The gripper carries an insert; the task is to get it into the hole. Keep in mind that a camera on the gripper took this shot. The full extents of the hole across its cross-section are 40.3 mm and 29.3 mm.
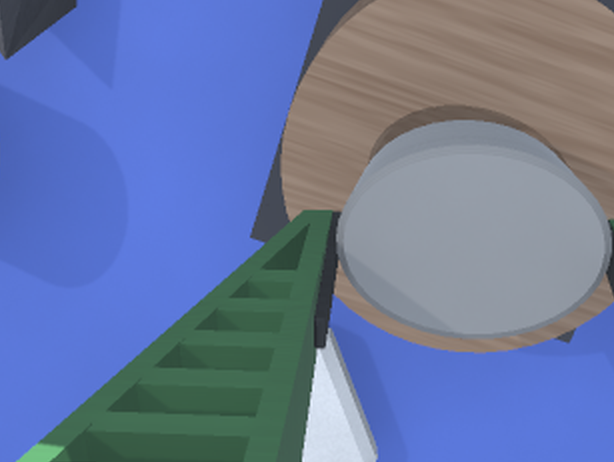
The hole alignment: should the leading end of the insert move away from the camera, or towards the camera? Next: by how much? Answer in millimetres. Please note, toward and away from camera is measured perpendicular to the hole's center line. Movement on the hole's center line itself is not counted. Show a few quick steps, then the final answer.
Leading end at [465, 197], hole at [472, 187]
Gap along the axis ≈ 9.7 mm
Pushed straight in, it lands at [464, 181]
Its miss has a component of 6.6 px towards the camera
Scale that way ≈ 4.84 px/mm
Offset = 6.6 / 4.84 = 1.4 mm
Final answer: 1.4 mm away
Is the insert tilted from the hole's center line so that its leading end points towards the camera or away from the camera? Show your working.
Leading end at [465, 197]
30 mm back along its center line: [470, 231]
If it were straight, that would be at [473, 259]
The difference has a component of 27.9 px towards the camera
At about 5.96 px/mm, that's 27.9 / 5.96 = 4.7 mm
Its rear end leans asin(4.7 / 30) = 9° that way, so its leading end points away from the camera
Final answer: away
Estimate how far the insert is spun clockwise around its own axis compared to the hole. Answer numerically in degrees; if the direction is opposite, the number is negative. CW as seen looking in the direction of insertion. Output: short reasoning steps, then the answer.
Across its leading end, its midline runs from [366, 193] to [566, 201]
Matched to the hole, that would run from [372, 164] to [559, 231]
So it's rolled about 17° counterclockwise
Final answer: -17
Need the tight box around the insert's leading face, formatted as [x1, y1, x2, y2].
[366, 126, 566, 266]
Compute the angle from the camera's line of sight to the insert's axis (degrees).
10
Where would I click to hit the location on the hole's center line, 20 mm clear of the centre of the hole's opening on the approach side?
[477, 222]
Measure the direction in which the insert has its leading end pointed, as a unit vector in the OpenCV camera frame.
[0.06, -0.23, 0.97]
